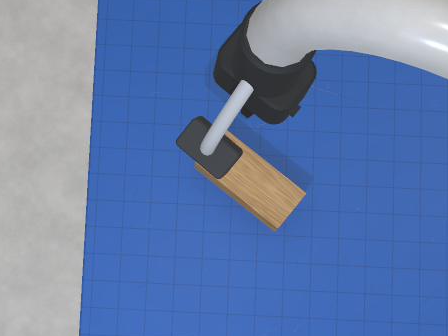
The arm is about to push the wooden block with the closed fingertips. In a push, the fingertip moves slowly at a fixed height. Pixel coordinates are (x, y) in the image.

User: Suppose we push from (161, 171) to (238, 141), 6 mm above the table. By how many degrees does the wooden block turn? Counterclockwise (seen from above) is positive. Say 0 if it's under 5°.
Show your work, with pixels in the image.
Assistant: In the image, it goes mostly right.
The center of mass is at (249, 180).
The push's line passes above the center of mass.
Pushing right, above the center of mass, turns it clockwise.
Answer: -32
